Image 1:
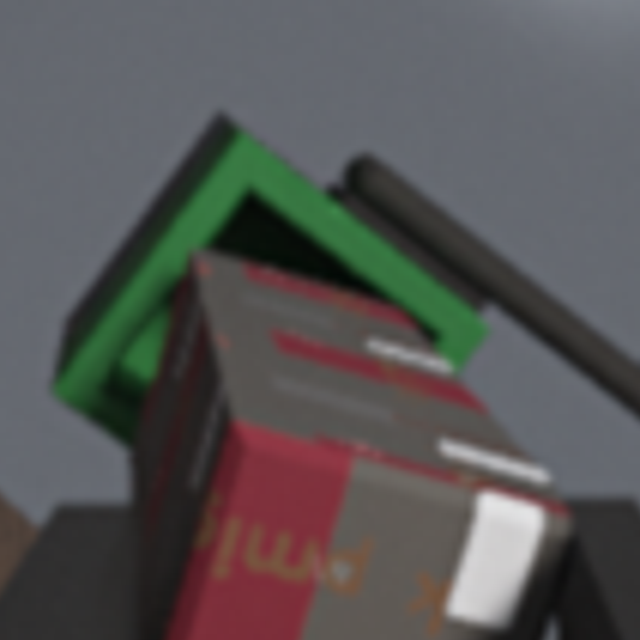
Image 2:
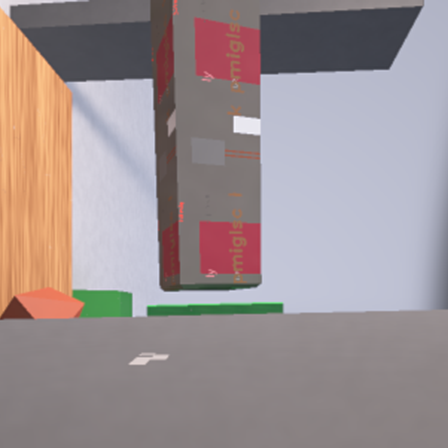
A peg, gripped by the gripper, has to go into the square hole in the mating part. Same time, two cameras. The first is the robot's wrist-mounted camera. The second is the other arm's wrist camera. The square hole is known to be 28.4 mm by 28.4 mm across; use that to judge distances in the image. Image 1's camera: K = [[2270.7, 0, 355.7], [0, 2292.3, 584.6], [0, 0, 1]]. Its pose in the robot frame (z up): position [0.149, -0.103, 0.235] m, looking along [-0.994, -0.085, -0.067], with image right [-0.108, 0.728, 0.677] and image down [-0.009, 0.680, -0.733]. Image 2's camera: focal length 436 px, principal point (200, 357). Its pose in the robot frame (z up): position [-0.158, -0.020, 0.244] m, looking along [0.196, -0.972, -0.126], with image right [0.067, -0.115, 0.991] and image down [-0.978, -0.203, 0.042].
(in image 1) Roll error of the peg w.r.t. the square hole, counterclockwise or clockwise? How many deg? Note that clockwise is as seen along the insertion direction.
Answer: Counterclockwise, 20.4°
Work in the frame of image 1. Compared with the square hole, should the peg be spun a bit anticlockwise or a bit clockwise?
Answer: clockwise
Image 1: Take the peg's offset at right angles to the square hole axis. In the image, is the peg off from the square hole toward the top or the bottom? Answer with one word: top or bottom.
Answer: bottom
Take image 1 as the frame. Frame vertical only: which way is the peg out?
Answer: Toward the bottom
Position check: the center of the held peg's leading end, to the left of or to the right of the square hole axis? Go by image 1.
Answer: Left
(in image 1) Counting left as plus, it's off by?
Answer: 1.3 mm
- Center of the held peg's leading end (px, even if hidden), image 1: (263, 381)
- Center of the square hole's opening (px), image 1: (272, 361)
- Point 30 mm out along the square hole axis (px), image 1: (289, 405)
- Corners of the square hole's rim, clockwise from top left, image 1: (248, 188), (440, 337), (295, 528), (102, 386)
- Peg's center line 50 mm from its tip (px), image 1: (293, 466)
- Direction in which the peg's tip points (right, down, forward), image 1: [-0.10, -0.24, 0.96]
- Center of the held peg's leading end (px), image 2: (207, 289)
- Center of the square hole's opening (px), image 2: (214, 303)
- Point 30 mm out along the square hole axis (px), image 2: (212, 204)
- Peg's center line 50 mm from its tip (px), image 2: (204, 121)
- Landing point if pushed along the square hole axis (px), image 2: (208, 303)
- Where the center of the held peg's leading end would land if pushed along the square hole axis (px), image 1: (261, 375)
